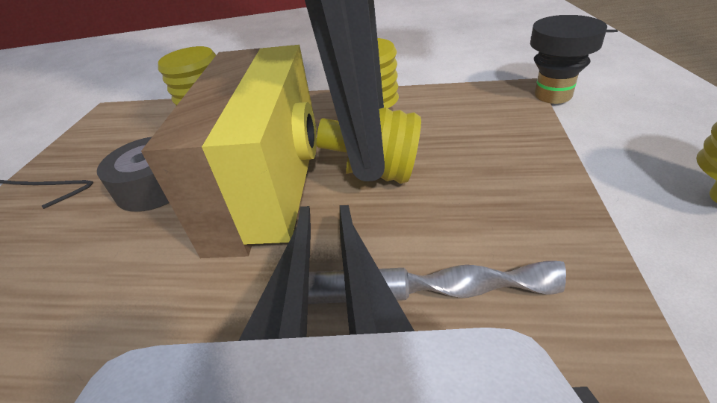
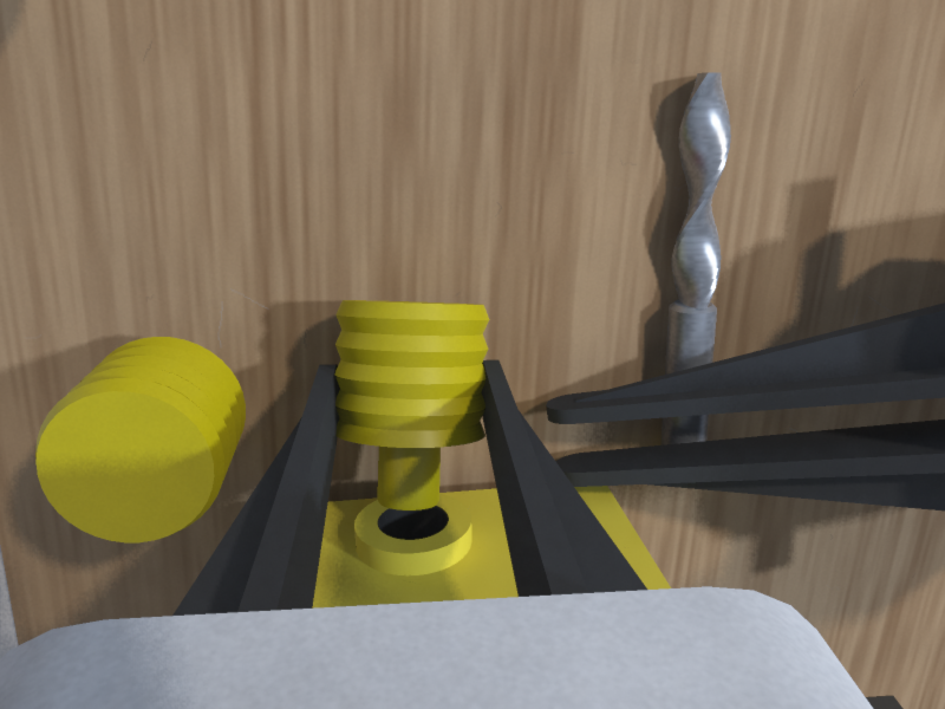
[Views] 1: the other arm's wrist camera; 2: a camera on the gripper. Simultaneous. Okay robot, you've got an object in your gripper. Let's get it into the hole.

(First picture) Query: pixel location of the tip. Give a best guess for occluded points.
x=319, y=132
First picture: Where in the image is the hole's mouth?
x=310, y=130
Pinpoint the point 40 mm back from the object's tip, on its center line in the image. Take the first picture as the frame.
x=397, y=146
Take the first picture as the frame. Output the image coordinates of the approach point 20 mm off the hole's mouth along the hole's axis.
x=350, y=128
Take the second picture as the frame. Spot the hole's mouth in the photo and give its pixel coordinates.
x=413, y=520
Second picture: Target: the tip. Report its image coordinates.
x=408, y=501
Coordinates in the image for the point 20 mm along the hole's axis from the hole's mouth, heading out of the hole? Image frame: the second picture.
x=409, y=445
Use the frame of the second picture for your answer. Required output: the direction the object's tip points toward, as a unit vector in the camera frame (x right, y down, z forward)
[-0.03, 1.00, 0.08]
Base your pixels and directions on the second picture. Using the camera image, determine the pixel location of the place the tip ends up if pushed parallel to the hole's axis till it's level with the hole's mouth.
x=409, y=516
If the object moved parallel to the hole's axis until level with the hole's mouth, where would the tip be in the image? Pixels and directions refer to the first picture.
x=311, y=133
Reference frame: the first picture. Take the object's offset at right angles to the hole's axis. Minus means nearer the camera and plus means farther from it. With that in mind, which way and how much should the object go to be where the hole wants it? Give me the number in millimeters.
-1.7 mm
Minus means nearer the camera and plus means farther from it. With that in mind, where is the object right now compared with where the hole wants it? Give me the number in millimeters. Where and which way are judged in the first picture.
+1.7 mm
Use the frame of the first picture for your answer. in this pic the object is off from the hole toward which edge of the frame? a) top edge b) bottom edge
b
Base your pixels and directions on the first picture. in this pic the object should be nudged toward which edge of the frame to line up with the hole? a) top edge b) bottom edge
a
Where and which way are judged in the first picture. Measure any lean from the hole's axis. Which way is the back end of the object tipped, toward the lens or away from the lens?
Away from the lens
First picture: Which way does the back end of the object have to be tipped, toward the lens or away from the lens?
Toward the lens
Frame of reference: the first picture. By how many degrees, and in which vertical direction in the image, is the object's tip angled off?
14° up
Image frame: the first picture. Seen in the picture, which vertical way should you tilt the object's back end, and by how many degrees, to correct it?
Up, 14°
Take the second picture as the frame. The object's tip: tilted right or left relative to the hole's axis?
left
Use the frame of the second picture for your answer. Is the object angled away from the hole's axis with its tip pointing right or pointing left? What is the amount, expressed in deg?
left, 4°
